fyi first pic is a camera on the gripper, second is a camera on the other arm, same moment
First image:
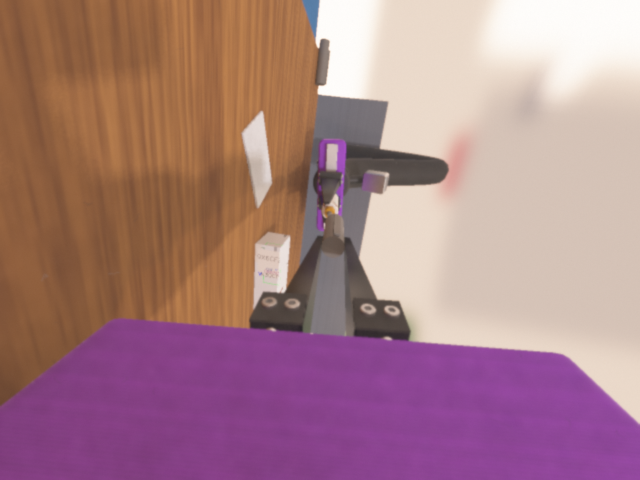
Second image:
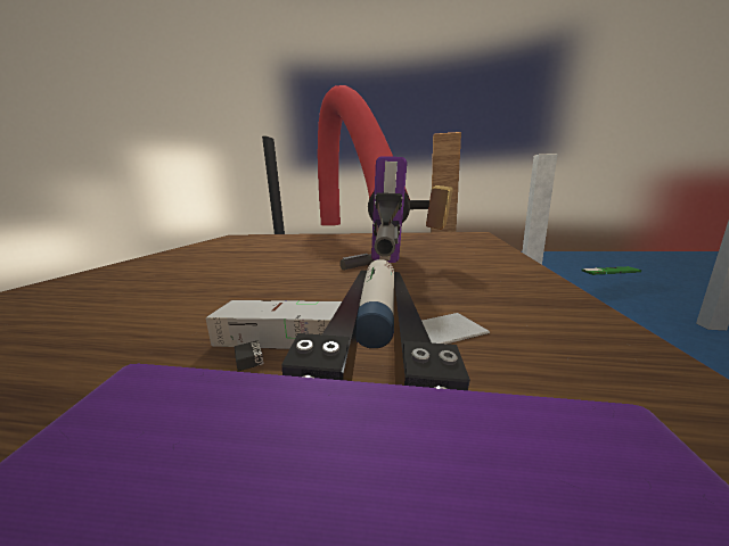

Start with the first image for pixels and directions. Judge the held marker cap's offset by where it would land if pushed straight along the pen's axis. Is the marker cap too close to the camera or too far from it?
Too close
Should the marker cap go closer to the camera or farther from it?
Farther
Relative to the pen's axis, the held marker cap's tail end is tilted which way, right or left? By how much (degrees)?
0 degrees
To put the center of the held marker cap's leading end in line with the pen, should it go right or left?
left
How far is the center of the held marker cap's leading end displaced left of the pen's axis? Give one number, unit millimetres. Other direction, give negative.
-5.6
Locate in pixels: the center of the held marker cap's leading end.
(334, 222)
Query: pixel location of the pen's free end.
(329, 215)
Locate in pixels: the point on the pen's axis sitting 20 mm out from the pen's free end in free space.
(328, 221)
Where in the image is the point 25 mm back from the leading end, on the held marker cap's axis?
(333, 231)
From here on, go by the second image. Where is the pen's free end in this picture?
(381, 264)
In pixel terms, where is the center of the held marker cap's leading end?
(384, 246)
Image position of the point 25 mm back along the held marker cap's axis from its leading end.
(385, 238)
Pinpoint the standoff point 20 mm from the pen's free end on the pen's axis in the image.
(382, 255)
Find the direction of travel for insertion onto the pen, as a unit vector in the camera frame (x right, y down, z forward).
[-0.10, 0.36, -0.93]
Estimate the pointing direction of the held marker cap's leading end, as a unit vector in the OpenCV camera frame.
[-0.10, 0.36, -0.93]
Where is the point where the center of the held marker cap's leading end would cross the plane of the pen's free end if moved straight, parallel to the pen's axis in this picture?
(383, 256)
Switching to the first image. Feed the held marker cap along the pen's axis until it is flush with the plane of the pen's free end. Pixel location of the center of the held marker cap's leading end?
(334, 214)
